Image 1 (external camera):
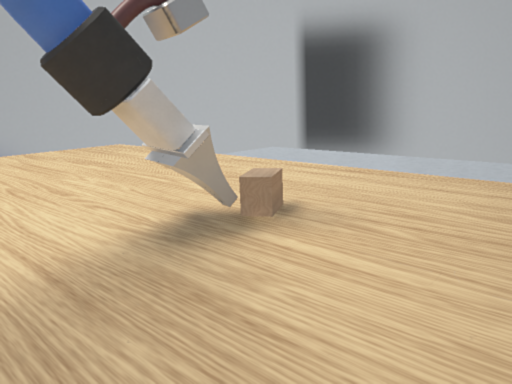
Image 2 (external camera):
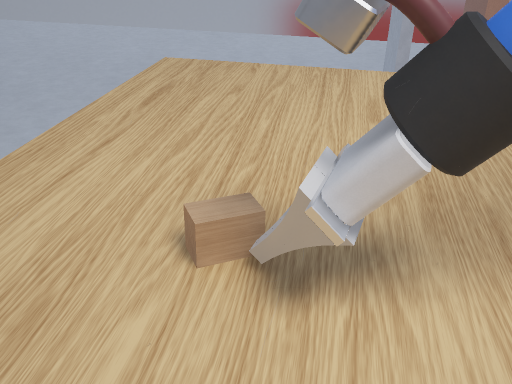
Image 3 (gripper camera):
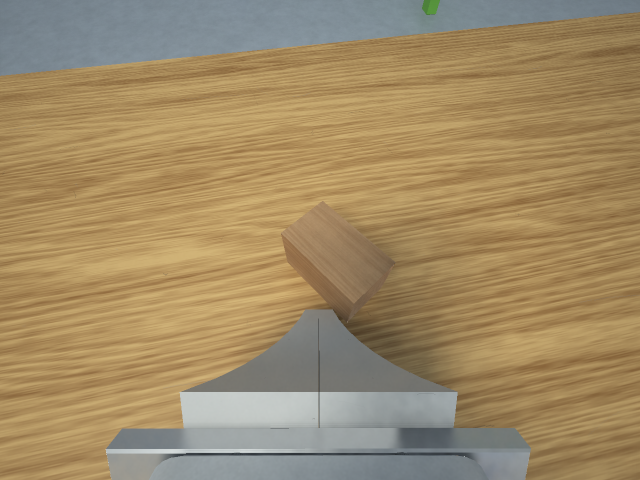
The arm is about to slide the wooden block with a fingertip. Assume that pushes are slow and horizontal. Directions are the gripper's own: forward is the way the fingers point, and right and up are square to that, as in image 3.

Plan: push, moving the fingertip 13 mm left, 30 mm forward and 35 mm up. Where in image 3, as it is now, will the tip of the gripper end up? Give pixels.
[296, 237]

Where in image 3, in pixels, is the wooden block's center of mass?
[334, 262]

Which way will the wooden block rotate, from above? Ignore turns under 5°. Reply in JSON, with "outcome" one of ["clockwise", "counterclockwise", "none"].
{"outcome": "clockwise"}

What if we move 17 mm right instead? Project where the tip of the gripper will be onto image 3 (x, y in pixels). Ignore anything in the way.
[353, 319]

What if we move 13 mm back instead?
[318, 333]

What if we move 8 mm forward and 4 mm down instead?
[318, 319]

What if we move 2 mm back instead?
[318, 321]

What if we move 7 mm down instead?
[318, 332]
